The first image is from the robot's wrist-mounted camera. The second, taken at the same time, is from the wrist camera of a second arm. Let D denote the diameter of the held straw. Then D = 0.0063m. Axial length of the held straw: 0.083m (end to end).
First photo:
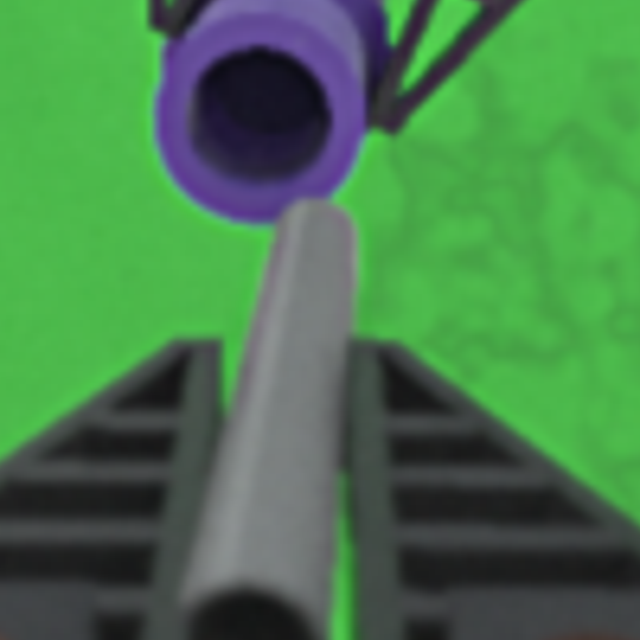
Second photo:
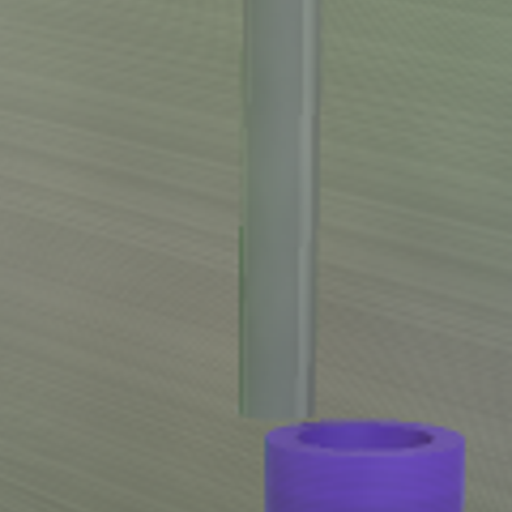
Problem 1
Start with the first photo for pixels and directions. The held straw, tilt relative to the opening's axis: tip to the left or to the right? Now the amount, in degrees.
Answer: right, 1°
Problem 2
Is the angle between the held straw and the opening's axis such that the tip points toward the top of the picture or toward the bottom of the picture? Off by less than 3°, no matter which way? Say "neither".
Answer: neither
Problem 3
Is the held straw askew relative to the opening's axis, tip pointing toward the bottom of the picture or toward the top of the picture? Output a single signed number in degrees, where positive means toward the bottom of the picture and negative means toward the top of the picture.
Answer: 0
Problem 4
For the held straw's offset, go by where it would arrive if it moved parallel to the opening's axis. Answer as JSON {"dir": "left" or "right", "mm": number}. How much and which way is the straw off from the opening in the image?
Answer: {"dir": "right", "mm": 4.1}
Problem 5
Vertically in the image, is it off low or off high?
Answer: Low
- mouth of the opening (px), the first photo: [258, 119]
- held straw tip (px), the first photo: [316, 242]
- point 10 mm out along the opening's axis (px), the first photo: [252, 138]
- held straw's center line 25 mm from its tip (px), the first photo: [303, 319]
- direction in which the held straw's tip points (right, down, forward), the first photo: [0.06, 0.01, 1.00]
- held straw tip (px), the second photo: [276, 413]
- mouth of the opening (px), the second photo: [365, 437]
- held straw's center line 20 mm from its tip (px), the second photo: [280, 165]
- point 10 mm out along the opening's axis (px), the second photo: [367, 308]
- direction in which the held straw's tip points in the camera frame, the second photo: [-0.02, 0.99, 0.12]
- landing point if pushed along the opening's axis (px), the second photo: [276, 421]
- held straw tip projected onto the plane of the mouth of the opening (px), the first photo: [316, 240]
